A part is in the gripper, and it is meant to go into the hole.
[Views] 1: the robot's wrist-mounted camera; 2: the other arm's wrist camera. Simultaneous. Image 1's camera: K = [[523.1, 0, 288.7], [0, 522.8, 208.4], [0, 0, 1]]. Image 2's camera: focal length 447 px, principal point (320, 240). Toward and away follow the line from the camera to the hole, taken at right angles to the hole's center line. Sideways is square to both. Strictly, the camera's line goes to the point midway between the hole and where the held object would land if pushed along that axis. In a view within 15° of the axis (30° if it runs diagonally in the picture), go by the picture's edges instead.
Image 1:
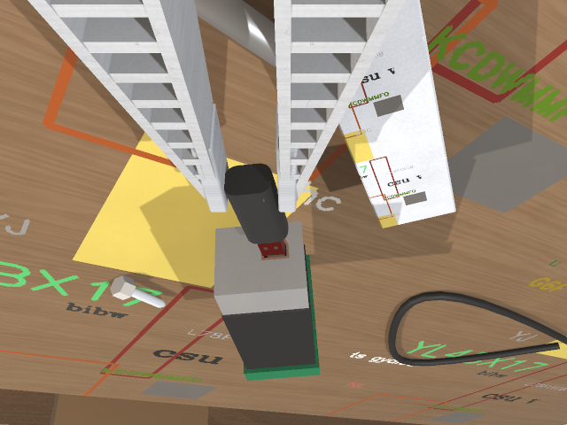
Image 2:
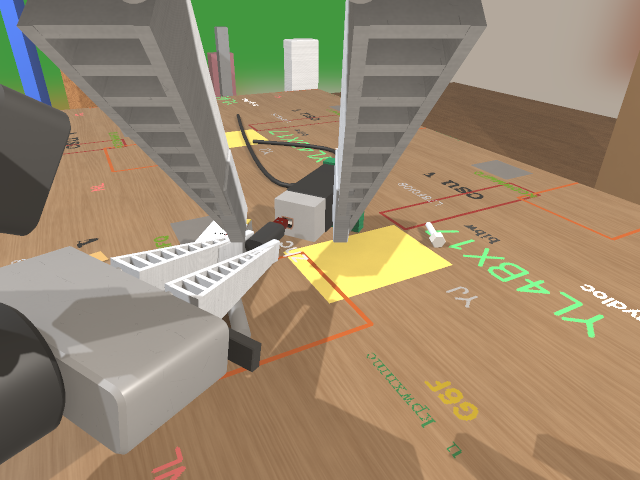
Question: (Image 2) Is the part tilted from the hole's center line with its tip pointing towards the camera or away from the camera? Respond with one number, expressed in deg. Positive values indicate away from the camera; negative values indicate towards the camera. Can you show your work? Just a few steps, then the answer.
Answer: If it were straight, the part would be seen about 40° from end-on
It's seen about 35° from end-on
Its back end leans 40 - 35 = 5° towards the camera, so its tip points away from the camera
So: +5
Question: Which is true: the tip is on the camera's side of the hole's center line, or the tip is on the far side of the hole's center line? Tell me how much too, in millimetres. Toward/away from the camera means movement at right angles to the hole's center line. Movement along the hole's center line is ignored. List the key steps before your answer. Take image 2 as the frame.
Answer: Image 2: tip at (283, 222), hole at (287, 222)
Image 1: tip at (273, 246), hole at (274, 247)
Let g be the gap along the axis, d the offset away from image 2's camera, and s the offset downward in image 2
s ≈ -2.1 mm
In image 2 it looks 2.4 mm out along the axis: 0.63 g + 0.77 d = 2.4
In image 1 it looks -0.2 mm across the axis (right is positive): 0.8 d - 0.61 s = -0.2
Solving: g = 6.1 mm, d = -1.9 mm
So: 1.9 mm to the camera's side
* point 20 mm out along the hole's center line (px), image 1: (269, 218)
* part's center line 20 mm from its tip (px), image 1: (262, 218)
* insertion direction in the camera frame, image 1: [0.07, 0.55, 0.83]
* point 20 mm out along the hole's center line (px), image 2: (273, 234)
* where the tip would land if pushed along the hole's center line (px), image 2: (287, 219)
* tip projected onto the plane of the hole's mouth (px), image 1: (275, 254)
